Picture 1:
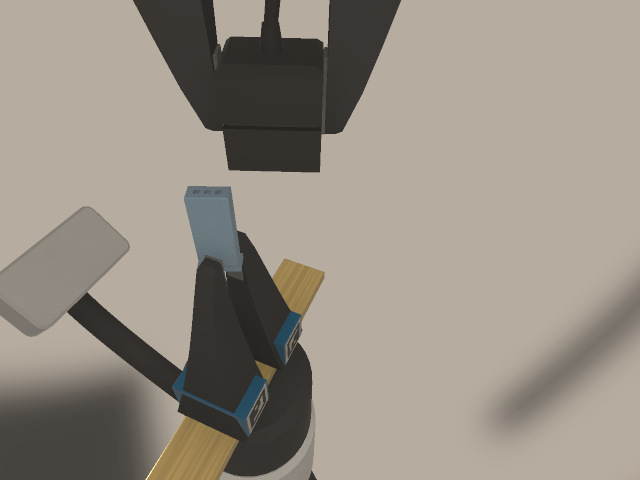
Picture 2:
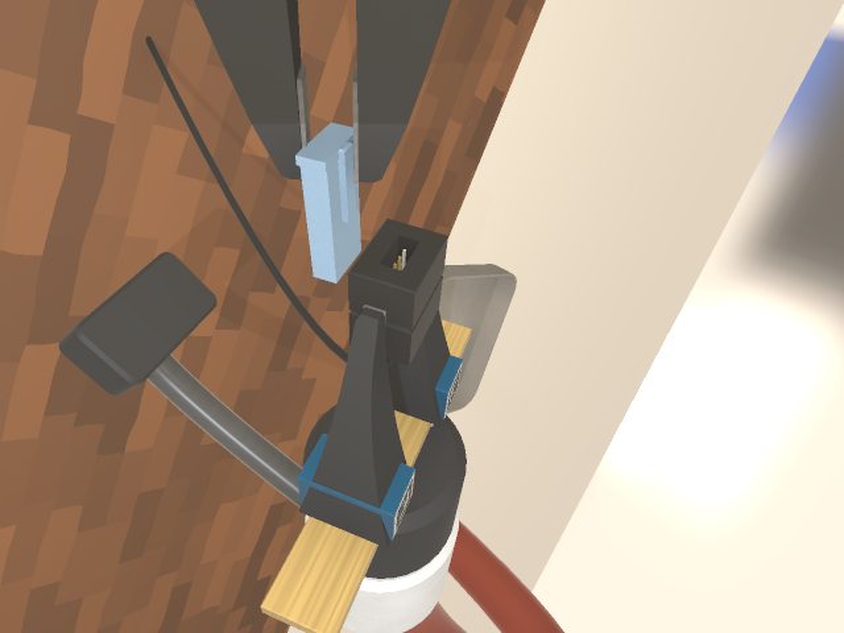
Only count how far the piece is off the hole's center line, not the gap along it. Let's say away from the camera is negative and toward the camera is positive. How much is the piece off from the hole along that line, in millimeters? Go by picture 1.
+3.5 mm
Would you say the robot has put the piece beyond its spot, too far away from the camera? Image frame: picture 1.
No
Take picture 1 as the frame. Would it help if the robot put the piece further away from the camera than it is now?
Yes
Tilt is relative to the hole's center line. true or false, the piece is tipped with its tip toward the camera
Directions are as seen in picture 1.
false
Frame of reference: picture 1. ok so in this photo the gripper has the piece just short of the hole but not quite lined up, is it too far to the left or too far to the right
too far to the left
